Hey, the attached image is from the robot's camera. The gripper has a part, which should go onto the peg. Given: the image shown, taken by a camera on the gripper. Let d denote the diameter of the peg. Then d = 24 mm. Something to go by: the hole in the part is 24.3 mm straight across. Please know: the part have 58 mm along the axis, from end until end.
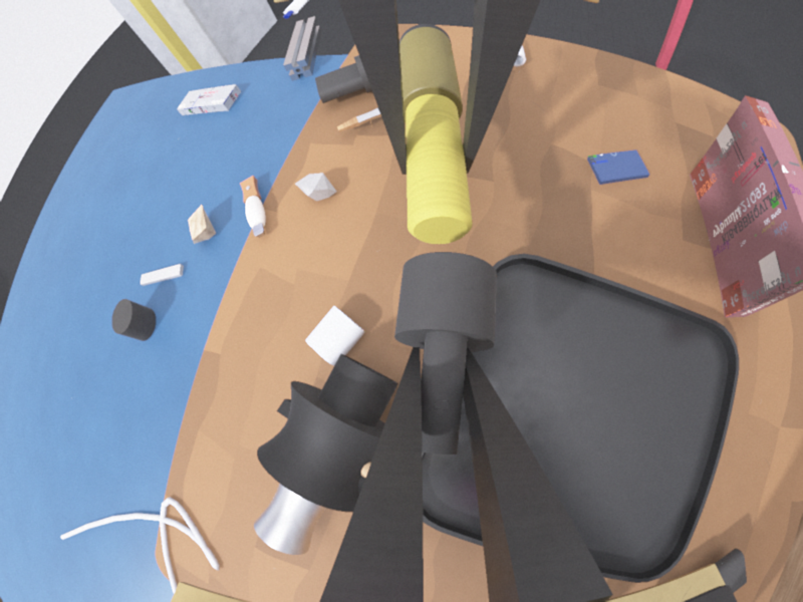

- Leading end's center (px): (449, 272)
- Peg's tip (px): (440, 231)
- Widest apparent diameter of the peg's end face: 54 px
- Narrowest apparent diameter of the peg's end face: 27 px
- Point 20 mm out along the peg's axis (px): (443, 280)
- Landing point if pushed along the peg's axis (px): (446, 224)
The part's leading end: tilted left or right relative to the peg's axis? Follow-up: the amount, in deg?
7° right
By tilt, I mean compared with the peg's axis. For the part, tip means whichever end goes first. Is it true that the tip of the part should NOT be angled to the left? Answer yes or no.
no
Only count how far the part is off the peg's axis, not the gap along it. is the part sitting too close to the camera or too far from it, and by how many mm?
too close to the camera, 4.3 mm
